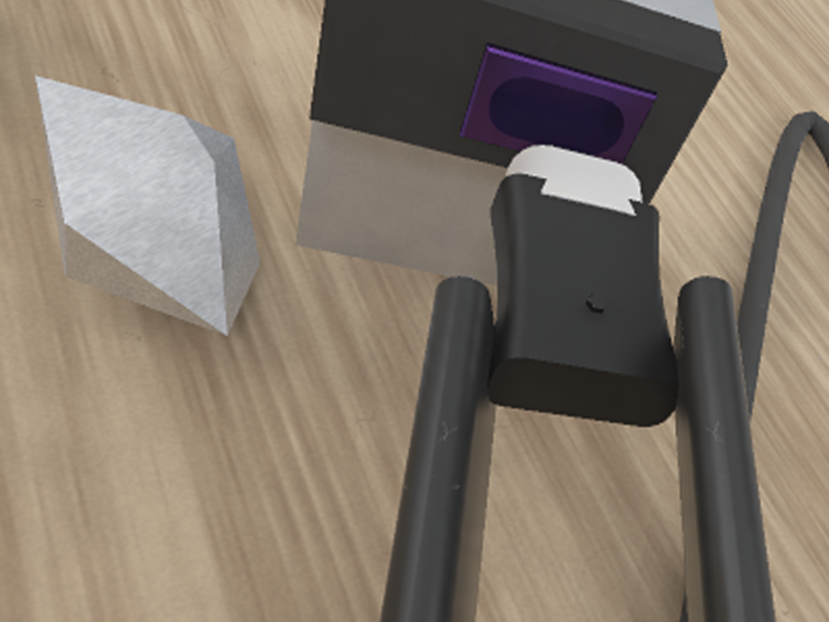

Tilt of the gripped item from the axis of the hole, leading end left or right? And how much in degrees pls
Left, 1 deg

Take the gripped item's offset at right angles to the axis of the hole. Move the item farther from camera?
No

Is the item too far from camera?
Yes

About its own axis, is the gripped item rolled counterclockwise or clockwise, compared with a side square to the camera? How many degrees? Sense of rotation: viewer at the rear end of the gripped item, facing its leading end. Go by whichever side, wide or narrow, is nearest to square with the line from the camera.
Clockwise, 22 deg

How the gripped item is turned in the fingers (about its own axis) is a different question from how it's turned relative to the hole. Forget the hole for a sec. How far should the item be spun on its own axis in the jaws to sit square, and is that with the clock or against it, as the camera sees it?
21 degrees against the clock

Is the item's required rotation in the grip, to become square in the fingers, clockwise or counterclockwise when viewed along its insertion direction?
Counterclockwise

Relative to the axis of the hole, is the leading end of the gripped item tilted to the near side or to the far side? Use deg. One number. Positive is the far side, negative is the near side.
0

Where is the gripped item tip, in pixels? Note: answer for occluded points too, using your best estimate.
x=573, y=180

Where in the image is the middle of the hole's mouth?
x=557, y=118

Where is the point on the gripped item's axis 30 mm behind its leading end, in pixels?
x=583, y=338

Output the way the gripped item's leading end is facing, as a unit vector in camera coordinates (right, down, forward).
[-0.06, -0.78, 0.62]

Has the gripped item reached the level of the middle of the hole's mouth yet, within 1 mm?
No

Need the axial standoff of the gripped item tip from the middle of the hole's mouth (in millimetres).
8.3 mm

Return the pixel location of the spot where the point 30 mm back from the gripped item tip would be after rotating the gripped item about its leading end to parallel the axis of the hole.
x=580, y=338

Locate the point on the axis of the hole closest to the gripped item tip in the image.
x=558, y=154

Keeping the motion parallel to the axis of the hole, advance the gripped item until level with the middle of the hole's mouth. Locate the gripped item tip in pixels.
x=571, y=144
